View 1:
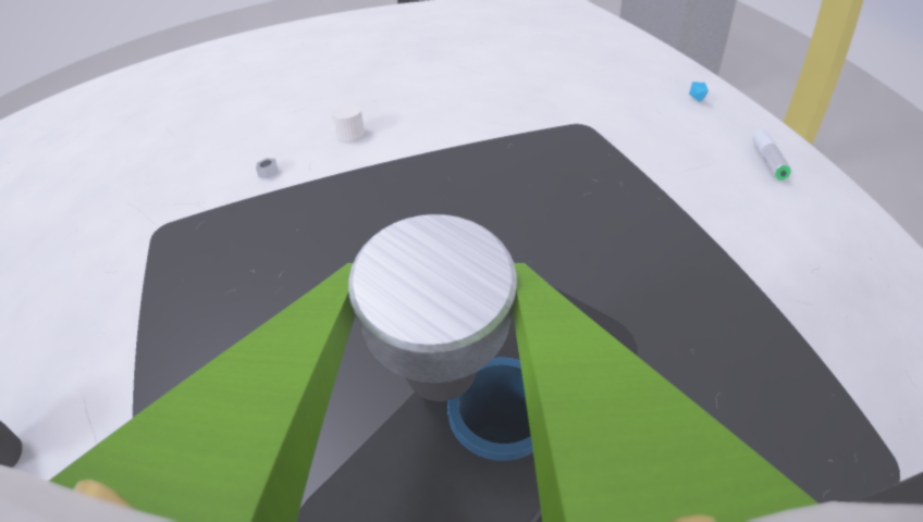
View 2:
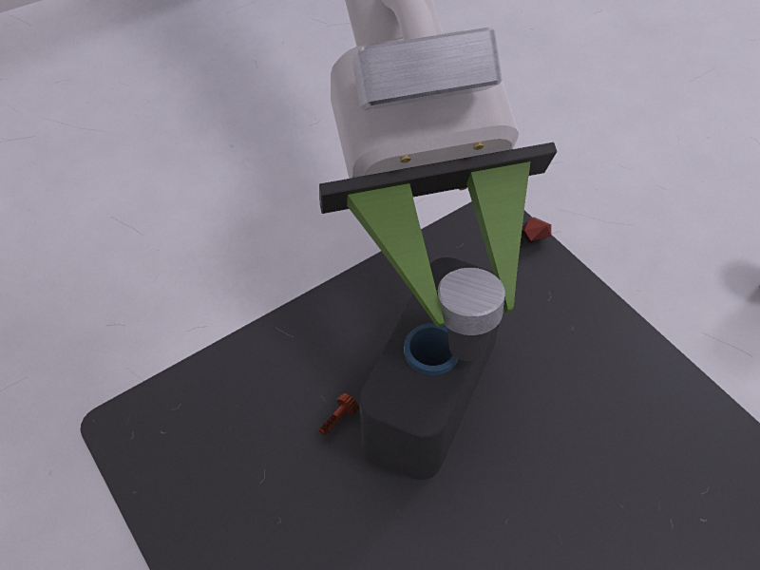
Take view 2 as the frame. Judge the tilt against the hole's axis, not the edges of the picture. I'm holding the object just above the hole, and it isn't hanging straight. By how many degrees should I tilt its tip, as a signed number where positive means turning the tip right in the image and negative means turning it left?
-3°
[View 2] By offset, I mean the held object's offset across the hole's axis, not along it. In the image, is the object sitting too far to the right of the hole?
Yes
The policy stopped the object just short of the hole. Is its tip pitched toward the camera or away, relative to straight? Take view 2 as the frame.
Its tip is pitched toward the camera.
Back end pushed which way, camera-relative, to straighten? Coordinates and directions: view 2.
Toward the camera.
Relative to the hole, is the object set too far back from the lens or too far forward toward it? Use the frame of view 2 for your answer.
Too far forward toward the lens, 0.8 mm.
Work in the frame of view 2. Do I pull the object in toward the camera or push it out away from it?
Push it out away from the camera, 0.8 mm.
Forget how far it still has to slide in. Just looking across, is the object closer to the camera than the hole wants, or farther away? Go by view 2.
closer
